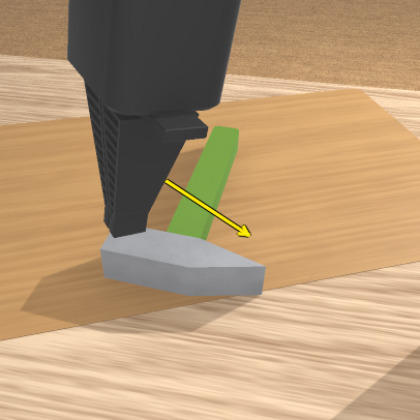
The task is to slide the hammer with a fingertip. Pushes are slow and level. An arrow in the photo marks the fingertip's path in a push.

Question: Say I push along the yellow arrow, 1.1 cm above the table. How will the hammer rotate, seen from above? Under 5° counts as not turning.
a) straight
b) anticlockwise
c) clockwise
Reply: c
